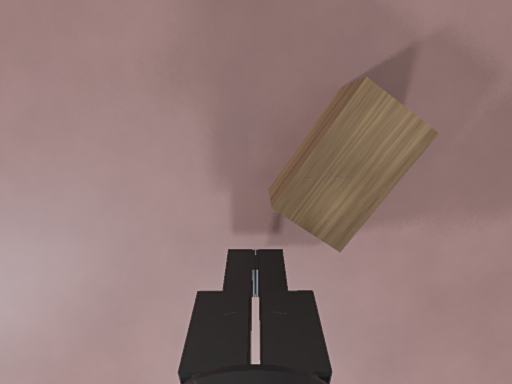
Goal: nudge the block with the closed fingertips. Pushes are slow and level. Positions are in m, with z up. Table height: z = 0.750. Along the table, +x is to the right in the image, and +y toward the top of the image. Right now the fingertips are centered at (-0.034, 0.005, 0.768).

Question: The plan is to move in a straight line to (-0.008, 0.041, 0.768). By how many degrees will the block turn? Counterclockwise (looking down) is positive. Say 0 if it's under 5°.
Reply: 0
